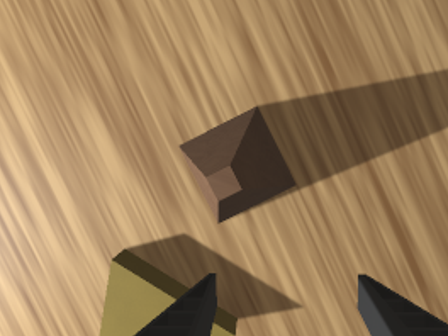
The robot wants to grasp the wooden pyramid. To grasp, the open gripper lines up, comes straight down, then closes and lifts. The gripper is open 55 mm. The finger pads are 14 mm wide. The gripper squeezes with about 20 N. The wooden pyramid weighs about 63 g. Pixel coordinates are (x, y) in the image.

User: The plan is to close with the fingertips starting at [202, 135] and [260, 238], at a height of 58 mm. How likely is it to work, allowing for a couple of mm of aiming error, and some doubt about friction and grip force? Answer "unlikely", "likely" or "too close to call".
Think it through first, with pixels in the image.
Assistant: Way in: clear.
The fingers overlap it by 33 mm from their tips.
Width at the pads: 25 mm
Once gripped, the pads press on it about 15° from head-on.
Weight: about 63 g
Center of mass: [234, 169], 3 mm horizontally from the middle of where it's gripped
The pads can hold that.
Answer: likely
